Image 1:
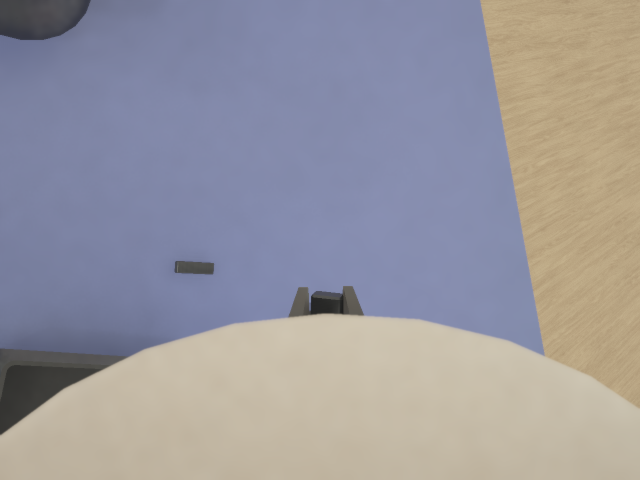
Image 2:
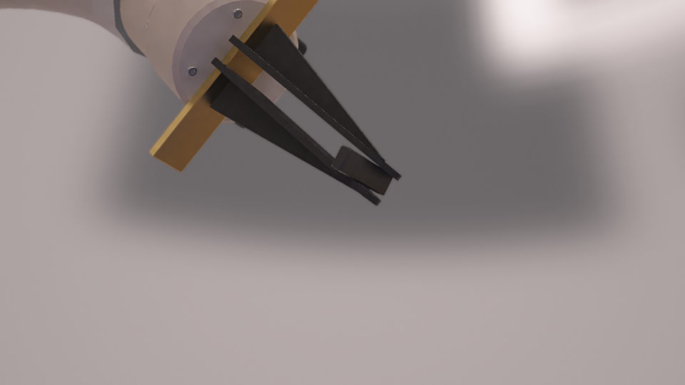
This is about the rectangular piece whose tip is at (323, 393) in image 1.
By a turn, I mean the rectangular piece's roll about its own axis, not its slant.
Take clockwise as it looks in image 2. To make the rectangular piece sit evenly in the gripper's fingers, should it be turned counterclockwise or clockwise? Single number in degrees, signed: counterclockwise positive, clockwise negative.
-13.4
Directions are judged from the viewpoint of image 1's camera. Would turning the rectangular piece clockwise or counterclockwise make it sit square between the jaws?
Counterclockwise
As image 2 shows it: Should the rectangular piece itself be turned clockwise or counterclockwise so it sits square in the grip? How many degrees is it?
13.4 degrees clockwise
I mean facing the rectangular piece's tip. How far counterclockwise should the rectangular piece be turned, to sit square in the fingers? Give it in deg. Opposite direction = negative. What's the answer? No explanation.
-13.4
